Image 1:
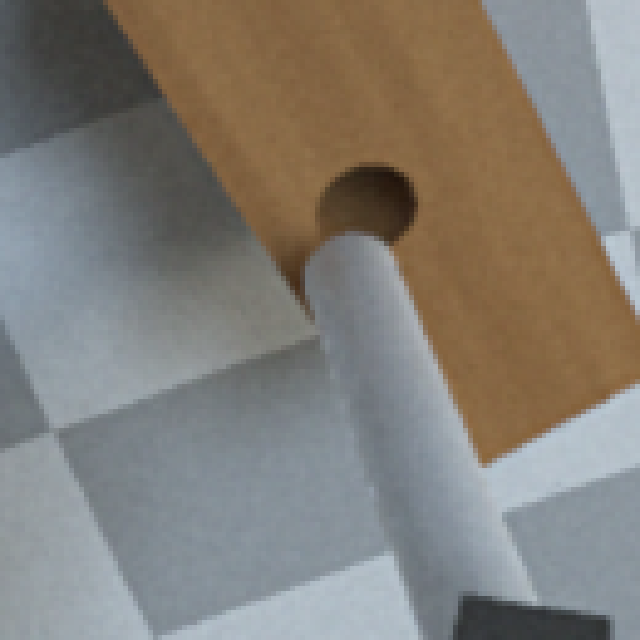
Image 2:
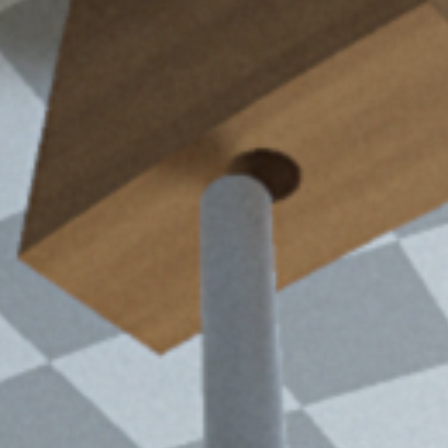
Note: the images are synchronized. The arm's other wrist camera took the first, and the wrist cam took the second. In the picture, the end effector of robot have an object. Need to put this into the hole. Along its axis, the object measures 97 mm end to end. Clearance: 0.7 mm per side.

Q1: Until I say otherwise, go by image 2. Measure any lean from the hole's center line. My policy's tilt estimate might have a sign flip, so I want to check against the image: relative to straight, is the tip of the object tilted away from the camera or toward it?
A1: The tip is tilted away from the camera.
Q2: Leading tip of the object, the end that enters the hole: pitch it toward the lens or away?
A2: Toward the lens
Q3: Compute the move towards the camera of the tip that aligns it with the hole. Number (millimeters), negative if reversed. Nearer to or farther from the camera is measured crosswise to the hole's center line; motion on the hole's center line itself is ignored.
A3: -2
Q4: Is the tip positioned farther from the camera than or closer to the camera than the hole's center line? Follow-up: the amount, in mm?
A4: 2 mm closer
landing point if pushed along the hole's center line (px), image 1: (335, 237)
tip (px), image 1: (348, 272)
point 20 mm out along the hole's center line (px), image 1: (408, 312)
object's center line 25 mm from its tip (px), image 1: (394, 397)
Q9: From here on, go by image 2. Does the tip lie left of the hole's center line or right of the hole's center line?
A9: left
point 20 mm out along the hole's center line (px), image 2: (258, 283)
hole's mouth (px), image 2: (262, 176)
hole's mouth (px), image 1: (366, 210)
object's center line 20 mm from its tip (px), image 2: (238, 306)
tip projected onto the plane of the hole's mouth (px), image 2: (236, 163)
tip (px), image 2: (234, 198)
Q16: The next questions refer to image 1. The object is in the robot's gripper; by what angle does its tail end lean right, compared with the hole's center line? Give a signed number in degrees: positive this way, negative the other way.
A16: 0
